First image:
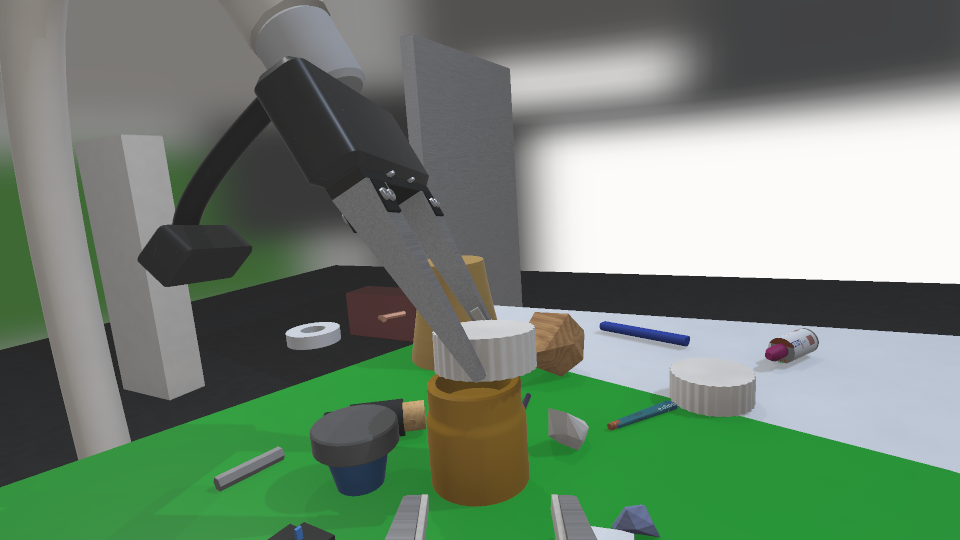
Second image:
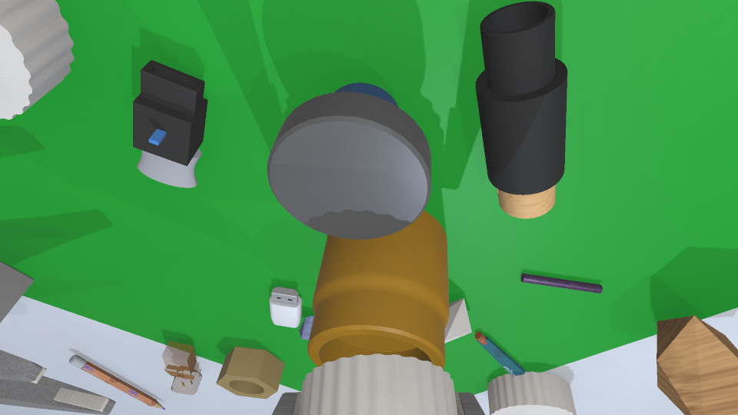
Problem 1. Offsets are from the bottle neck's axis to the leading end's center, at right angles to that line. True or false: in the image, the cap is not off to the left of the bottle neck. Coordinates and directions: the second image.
True

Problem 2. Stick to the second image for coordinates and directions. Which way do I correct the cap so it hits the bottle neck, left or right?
left

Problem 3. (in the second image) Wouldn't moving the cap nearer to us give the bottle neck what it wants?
Yes

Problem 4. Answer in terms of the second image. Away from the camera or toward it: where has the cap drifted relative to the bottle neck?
Away from it

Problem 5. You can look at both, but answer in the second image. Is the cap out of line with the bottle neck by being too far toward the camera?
No

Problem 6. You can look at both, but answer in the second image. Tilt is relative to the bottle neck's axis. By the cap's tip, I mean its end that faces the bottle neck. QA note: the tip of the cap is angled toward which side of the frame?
Left

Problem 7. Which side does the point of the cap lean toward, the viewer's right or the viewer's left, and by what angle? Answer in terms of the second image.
The viewer's left, 6°
